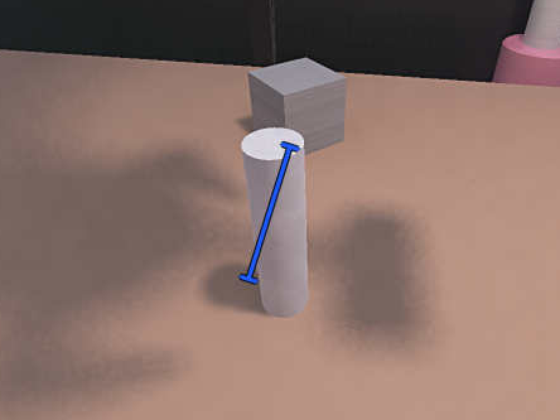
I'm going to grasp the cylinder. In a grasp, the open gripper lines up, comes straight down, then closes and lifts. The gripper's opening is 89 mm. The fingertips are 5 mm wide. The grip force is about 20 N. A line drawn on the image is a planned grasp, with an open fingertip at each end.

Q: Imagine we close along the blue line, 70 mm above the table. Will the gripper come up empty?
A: No.
